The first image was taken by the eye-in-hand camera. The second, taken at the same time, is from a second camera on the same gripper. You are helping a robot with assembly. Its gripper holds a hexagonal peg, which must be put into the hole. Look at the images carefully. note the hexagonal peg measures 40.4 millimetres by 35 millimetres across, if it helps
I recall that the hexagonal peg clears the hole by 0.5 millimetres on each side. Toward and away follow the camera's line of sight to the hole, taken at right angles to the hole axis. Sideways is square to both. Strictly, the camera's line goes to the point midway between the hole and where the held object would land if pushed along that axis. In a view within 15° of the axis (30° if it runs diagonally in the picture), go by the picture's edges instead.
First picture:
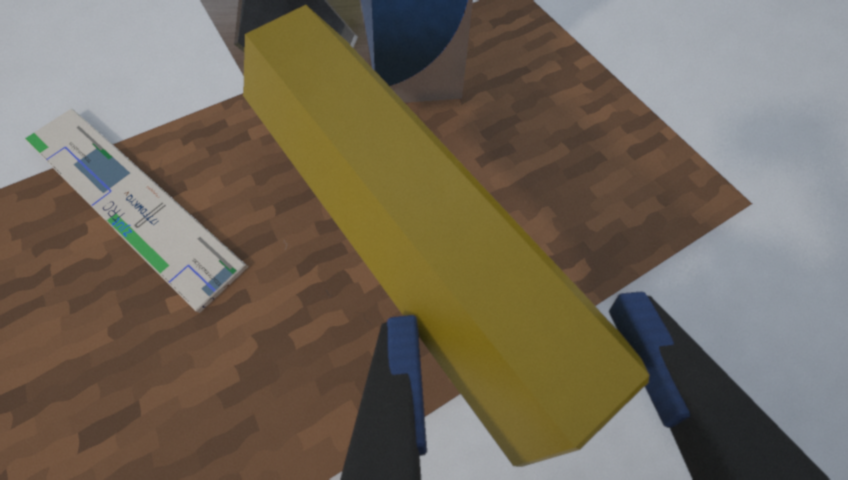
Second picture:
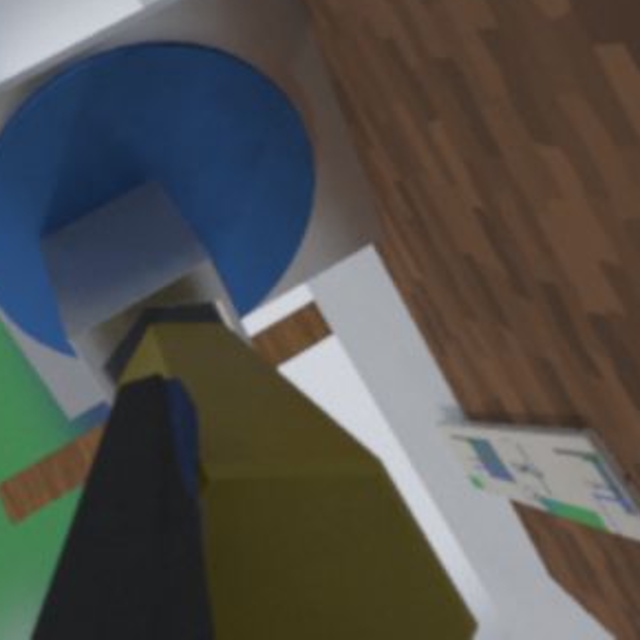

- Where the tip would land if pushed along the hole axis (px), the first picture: (296,39)
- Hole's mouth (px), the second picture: (175,360)
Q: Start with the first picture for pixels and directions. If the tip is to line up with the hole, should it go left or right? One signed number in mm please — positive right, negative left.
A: -0.2
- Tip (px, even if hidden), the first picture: (294,65)
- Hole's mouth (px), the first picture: (296,40)
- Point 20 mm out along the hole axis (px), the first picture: (293,81)
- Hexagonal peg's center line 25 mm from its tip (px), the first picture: (333,111)
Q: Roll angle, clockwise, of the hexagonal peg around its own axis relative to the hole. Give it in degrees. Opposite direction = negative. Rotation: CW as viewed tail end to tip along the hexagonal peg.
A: -1
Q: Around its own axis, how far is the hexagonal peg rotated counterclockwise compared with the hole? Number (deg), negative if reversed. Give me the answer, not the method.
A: 1
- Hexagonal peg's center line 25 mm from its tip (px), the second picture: (197,409)
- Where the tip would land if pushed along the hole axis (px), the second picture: (174,360)
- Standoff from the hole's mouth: 12.5 mm
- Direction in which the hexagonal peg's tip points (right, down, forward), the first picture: [-0.60, -0.74, 0.30]
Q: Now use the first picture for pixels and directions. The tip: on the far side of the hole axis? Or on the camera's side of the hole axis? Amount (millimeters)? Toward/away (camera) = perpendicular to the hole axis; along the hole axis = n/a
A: 0.4 mm to the camera's side
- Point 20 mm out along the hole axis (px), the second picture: (198,407)
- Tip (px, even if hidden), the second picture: (187,389)
